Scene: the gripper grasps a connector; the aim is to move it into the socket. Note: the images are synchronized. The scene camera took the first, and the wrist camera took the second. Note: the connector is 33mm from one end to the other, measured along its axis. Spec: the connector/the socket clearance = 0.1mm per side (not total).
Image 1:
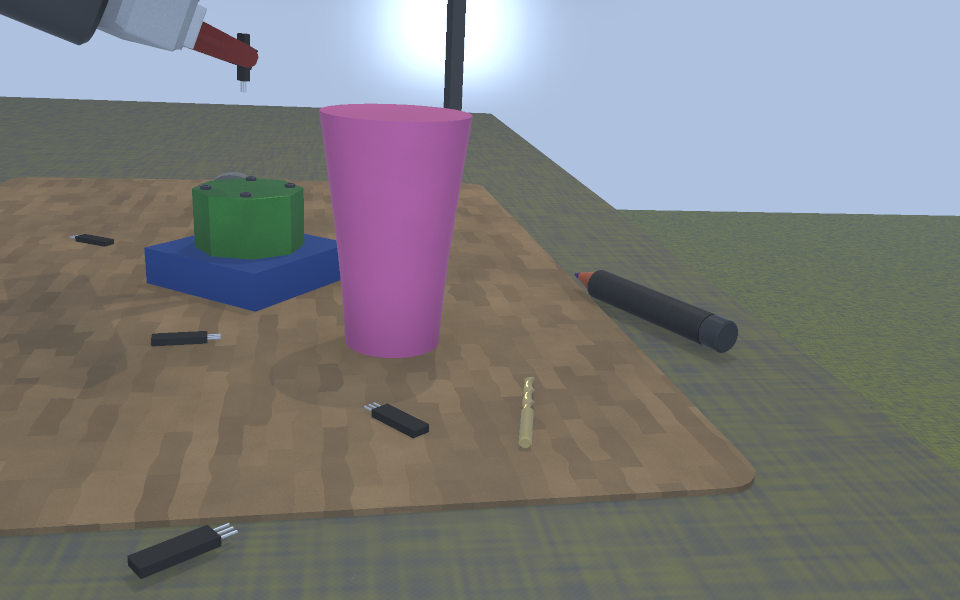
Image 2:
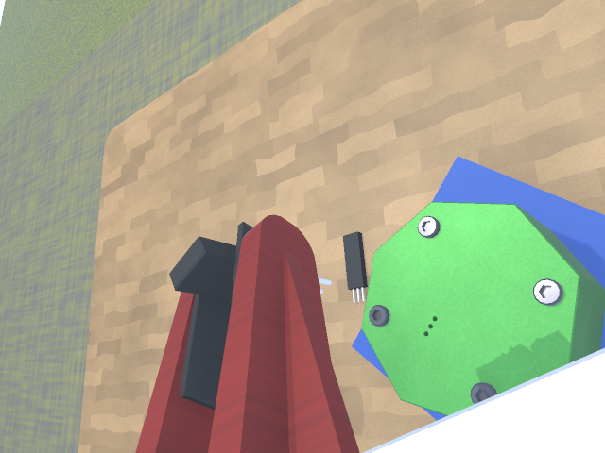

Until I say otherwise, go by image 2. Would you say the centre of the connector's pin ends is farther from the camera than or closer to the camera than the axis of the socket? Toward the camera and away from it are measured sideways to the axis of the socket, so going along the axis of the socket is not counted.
closer
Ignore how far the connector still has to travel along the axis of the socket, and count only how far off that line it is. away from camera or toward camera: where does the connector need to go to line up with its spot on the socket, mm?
away from camera, 3 mm
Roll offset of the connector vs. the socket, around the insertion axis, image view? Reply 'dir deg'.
cw 18.6
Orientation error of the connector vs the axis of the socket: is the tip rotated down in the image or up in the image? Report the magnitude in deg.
1.2° down
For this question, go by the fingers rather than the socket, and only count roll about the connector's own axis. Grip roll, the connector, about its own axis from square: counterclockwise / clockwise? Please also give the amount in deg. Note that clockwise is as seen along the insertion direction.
11.6° counterclockwise
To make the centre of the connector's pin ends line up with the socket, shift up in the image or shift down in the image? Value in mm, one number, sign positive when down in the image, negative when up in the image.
4
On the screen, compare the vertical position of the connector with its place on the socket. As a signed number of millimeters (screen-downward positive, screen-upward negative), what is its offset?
-4 mm
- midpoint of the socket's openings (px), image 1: (241, 185)
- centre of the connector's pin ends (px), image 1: (243, 92)
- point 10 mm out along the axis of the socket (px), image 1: (240, 168)
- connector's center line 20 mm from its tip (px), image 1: (243, 56)
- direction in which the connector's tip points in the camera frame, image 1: [-0.07, 0.96, 0.28]
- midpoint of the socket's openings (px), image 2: (430, 326)
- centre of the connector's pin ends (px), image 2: (321, 291)
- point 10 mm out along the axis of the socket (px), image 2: (413, 324)
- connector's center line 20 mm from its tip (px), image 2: (247, 275)
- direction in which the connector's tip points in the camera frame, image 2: [0.66, 0.23, 0.71]
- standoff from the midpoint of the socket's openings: 55 mm
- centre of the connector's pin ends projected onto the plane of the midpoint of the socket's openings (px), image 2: (441, 312)
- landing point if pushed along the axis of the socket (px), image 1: (246, 186)
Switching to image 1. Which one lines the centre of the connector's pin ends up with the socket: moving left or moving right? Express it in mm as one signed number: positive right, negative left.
-3
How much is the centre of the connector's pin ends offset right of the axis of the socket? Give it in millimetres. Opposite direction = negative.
3
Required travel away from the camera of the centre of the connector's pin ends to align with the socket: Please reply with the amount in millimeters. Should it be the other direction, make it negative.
4
